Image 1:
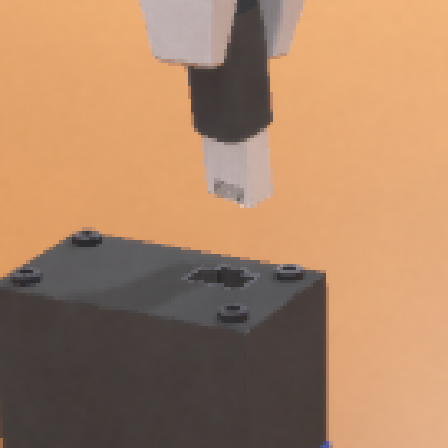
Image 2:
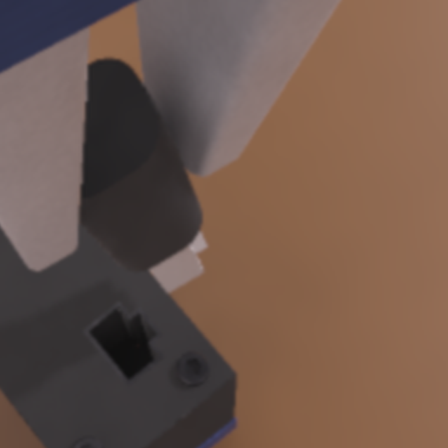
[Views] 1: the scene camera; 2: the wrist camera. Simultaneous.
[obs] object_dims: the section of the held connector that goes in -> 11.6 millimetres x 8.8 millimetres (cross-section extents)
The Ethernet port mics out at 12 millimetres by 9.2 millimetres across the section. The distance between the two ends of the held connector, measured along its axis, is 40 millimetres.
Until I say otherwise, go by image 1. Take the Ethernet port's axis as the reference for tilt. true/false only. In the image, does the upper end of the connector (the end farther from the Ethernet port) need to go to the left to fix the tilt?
false
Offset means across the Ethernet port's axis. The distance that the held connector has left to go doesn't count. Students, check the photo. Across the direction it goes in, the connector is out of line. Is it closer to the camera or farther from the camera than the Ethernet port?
Farther
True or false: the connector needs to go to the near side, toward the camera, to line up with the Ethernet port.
True
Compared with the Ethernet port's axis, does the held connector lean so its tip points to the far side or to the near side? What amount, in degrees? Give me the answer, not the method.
Far side, 9.6°
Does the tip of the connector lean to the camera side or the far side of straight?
It leans to the far side, by 9.6°.
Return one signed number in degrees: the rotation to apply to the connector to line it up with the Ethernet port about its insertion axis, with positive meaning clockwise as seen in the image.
-13.4
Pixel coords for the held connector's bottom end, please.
[240, 194]
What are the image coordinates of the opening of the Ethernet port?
[220, 278]
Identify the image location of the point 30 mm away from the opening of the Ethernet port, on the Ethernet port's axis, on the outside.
[215, 127]
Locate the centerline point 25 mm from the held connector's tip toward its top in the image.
[228, 77]
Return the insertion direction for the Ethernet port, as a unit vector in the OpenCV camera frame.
[0.01, 0.84, 0.55]
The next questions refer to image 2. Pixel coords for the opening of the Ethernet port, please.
[123, 343]
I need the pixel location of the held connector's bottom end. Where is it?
[170, 251]
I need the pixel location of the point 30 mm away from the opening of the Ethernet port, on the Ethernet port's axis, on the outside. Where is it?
[91, 271]
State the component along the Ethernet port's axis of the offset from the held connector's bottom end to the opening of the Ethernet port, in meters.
0.012 m
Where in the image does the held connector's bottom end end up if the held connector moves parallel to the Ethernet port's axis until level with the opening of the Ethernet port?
[175, 283]
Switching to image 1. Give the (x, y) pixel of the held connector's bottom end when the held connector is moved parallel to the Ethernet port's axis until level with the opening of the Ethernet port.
[242, 253]
